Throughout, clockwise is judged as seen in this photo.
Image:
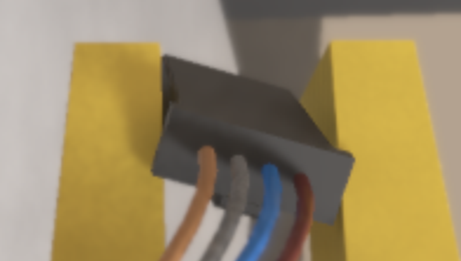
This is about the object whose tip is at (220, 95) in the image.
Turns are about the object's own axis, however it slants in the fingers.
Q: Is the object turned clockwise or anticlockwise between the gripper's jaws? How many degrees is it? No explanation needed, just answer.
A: 17° clockwise
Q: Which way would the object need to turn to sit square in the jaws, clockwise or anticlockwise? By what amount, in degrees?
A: 17° anticlockwise
